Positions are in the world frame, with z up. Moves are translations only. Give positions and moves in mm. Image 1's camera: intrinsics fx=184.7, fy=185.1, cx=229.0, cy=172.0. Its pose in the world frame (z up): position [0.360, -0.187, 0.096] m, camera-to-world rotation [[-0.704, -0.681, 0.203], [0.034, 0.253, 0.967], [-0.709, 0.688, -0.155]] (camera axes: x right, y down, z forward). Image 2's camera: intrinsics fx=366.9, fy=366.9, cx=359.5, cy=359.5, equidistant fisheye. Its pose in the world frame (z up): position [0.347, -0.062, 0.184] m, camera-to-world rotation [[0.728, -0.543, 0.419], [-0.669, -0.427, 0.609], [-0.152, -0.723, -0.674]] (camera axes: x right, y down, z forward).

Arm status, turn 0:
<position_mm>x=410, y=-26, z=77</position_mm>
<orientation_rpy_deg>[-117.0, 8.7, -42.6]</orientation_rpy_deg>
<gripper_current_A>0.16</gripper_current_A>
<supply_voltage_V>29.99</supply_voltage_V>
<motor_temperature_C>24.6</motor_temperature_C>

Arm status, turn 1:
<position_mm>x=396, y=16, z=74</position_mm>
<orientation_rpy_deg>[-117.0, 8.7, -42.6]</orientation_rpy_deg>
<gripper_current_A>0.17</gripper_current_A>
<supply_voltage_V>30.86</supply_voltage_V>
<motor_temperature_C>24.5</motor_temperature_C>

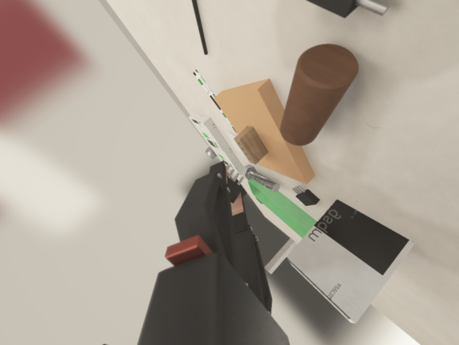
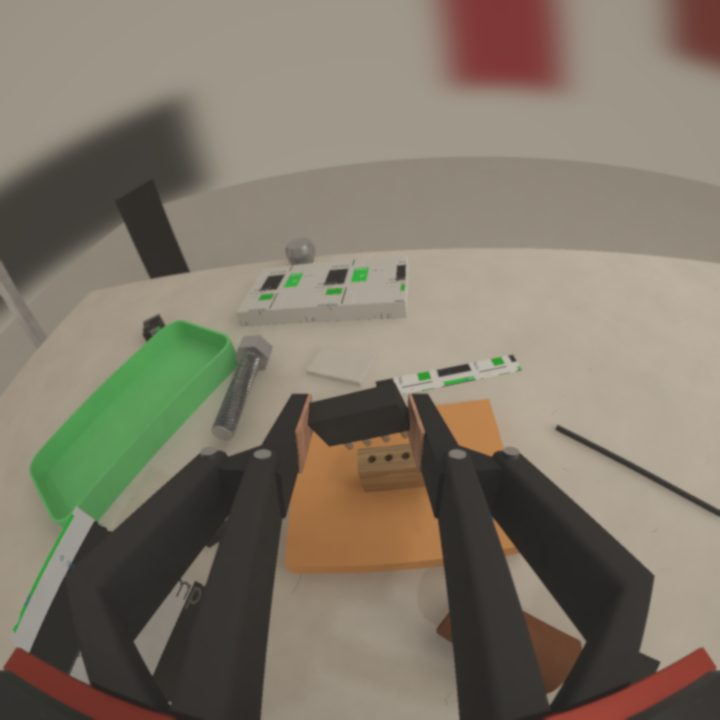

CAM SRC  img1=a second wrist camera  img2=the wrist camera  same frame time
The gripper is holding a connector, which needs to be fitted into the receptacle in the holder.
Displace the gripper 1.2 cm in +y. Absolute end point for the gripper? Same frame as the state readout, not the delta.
x=396, y=28, z=74
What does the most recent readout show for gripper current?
0.17 A
